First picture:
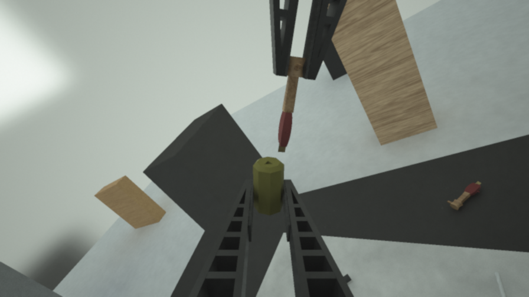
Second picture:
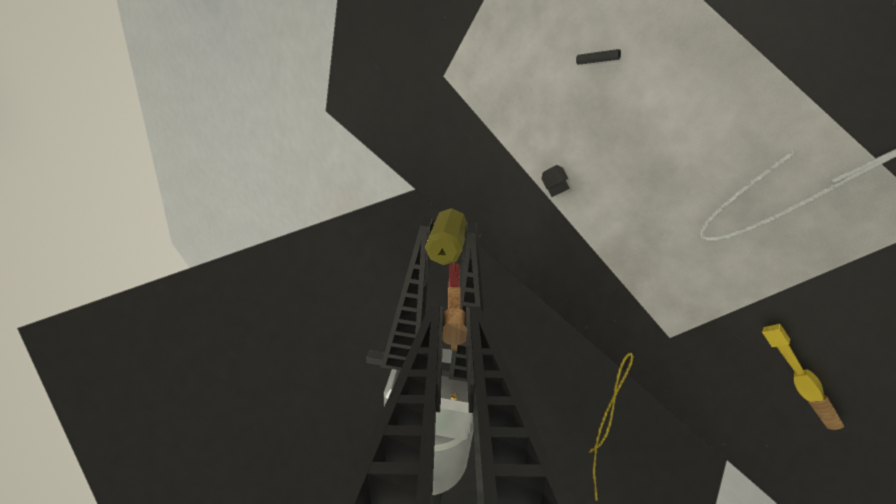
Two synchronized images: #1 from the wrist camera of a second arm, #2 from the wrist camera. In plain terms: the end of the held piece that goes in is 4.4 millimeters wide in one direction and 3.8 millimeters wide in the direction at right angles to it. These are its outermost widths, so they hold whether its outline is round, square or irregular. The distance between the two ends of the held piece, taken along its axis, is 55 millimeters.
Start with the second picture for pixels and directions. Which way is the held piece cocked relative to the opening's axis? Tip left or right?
left
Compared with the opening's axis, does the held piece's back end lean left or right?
right
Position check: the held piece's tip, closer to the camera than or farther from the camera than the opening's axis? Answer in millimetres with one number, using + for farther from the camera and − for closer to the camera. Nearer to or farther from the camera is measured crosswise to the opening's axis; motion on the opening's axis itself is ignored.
1
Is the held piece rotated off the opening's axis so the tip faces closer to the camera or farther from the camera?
farther
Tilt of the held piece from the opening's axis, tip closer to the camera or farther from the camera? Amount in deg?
farther, 3°
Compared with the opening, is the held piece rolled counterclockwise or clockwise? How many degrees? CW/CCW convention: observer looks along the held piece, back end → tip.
Can't tell exactly from this view: somewhere between 20° clockwise and 13° counterclockwise. A closer look or another angle would help.
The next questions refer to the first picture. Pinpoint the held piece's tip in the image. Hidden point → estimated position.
[281, 151]
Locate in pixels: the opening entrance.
[268, 162]
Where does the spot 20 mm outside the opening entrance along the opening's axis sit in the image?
[268, 133]
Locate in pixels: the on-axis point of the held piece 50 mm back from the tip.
[294, 66]
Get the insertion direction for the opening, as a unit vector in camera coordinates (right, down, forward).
[0.00, 0.91, 0.42]
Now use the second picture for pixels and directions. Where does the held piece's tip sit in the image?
[454, 266]
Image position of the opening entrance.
[442, 253]
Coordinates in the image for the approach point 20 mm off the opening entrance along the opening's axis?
[436, 272]
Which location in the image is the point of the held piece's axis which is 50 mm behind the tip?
[454, 326]
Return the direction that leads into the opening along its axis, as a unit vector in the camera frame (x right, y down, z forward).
[0.14, -0.47, 0.87]
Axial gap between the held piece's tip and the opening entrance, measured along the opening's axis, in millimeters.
9 mm
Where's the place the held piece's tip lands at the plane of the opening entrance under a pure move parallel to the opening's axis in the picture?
[456, 257]
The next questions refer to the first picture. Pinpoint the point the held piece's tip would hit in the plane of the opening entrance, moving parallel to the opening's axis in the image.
[280, 164]
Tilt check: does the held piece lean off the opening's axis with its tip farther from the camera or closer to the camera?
closer
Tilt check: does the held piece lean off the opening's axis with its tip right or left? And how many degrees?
left, 7°
